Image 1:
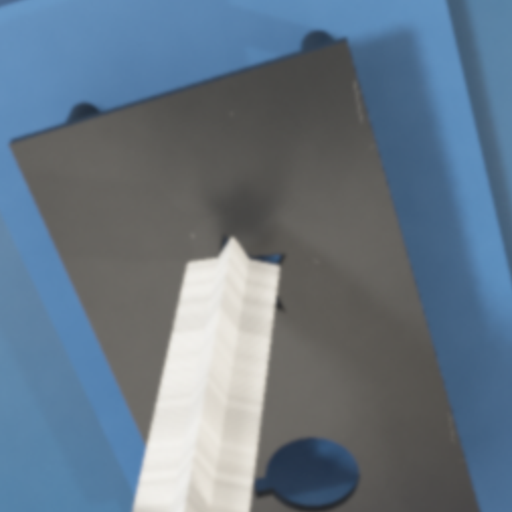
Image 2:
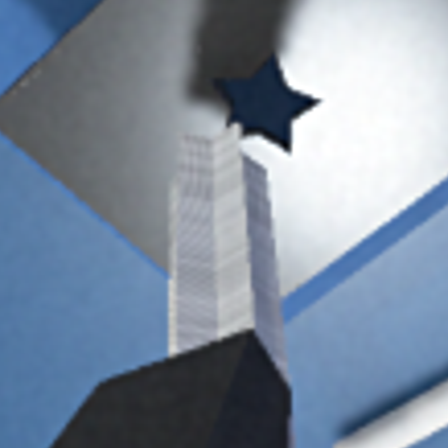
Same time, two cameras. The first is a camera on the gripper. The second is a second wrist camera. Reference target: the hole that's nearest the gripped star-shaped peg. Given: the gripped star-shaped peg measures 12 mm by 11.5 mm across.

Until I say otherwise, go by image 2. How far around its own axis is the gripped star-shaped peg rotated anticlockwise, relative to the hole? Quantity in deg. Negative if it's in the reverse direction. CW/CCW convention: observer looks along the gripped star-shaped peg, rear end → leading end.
-18
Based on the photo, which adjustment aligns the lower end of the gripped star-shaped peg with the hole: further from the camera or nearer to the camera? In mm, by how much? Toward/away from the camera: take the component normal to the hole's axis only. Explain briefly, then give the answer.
Image 2: leading end at [216, 162], hole at [264, 106]
Image 1: leading end at [234, 276], hole at [240, 282]
Let g be the gap along the axis, d the offset away from image 2's camera, and s the offset to the right in image 2
s ≈ -4.5 mm
In image 2 it looks 7.9 mm out along the axis: 0.48 g + 0.88 d + 0.02 s = 7.9
In image 1 it looks -0.6 mm out along the axis: 0.47 g - 0.45 d + 0.76 s = -0.6
Solving: g = 9.7 mm, d = 3.8 mm
Final answer: 3.8 mm nearer
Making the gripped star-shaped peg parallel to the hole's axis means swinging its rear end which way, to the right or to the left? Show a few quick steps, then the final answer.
Leading end at [216, 162]
30 mm back along its center line: [222, 302]
If it were straight, that would be at [182, 308]
The difference has a component of 37.7 px to the right
At about 9.58 px/mm, that's 37.7 / 9.58 = 3.9 mm
Its rear end leans asin(3.9 / 30) = 7° that way, so its leading end points to the left
Final answer: left
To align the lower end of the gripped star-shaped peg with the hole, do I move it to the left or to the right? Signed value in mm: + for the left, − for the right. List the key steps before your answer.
Leading end at [216, 162], hole at [264, 106]
Gap along the axis ≈ 9.6 mm
Pushed straight in, it lands at [224, 124]
Its miss has a component of 34.9 px to the left
Scale that way ≈ 7.82 px/mm
Offset = 34.9 / 7.82 = 4.5 mm
Final answer: -4.5
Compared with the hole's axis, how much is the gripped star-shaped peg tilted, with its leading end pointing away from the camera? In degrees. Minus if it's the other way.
3
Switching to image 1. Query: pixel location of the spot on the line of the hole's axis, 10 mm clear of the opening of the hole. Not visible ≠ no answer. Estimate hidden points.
[236, 317]
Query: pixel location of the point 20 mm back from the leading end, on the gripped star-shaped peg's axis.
[217, 373]
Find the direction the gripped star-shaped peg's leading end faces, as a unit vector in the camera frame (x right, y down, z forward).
[0.09, -0.67, 0.74]
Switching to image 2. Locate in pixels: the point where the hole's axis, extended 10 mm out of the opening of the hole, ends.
[257, 145]
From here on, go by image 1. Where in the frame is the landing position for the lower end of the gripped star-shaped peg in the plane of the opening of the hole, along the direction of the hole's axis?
[238, 244]
